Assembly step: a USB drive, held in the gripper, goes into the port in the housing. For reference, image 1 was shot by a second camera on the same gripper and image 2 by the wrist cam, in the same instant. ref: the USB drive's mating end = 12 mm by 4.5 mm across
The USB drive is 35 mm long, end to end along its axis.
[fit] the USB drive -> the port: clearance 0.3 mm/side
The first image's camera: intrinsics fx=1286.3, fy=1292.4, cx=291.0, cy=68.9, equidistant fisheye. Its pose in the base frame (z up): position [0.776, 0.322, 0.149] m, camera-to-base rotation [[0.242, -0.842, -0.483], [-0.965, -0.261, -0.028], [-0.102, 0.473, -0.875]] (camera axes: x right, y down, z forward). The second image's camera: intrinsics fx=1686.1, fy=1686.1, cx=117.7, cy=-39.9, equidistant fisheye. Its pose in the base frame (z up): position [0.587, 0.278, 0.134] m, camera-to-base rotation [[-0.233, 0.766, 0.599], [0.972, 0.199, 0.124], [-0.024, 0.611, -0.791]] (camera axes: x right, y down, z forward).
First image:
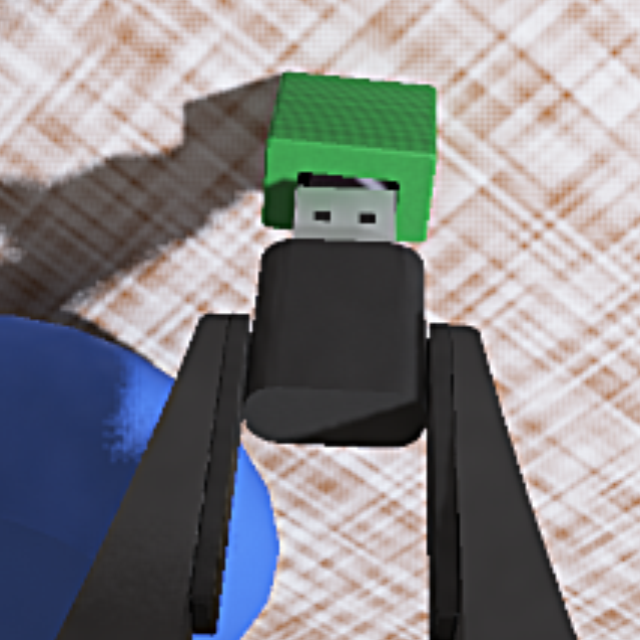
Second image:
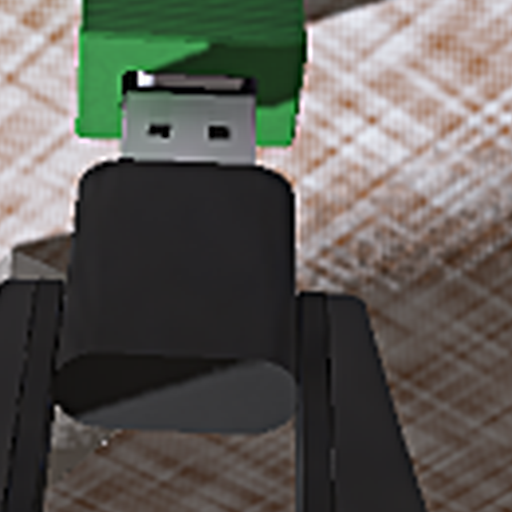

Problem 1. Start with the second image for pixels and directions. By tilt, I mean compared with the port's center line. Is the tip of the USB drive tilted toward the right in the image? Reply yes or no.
yes
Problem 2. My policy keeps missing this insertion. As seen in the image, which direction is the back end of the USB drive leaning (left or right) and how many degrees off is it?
Left, 2 degrees
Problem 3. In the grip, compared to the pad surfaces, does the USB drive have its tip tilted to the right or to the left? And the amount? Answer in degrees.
0 degrees
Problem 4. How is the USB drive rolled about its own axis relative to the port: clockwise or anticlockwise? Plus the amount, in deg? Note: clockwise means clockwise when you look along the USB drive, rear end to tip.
2 degrees anticlockwise
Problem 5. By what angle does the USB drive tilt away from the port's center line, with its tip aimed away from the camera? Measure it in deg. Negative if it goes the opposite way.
+5
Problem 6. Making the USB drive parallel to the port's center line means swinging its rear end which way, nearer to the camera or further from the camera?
further
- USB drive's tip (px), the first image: (345, 201)
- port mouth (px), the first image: (347, 193)
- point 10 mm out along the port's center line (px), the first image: (341, 241)
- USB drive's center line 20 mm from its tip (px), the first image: (340, 315)
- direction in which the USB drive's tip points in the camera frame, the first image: [0.06, -0.54, 0.84]
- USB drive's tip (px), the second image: (190, 112)
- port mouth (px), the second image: (189, 94)
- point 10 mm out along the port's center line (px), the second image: (190, 170)
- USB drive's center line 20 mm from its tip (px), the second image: (182, 260)
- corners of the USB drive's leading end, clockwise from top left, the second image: (125, 89), (256, 95), (253, 133), (124, 127)
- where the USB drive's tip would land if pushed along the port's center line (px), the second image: (190, 96)
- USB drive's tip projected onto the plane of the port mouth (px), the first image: (346, 191)
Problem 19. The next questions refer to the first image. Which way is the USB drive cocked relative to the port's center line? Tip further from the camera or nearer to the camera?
nearer
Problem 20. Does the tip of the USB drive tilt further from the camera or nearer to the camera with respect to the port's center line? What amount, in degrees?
5 degrees nearer
